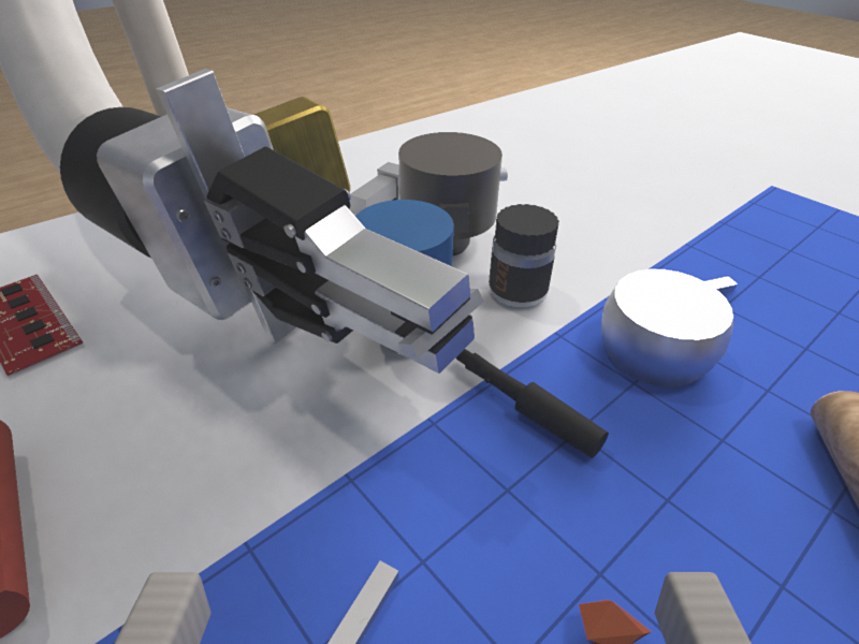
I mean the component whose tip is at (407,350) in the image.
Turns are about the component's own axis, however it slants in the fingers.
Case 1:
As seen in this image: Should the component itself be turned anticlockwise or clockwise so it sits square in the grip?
clockwise
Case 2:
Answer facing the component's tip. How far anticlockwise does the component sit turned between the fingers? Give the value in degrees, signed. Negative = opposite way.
28
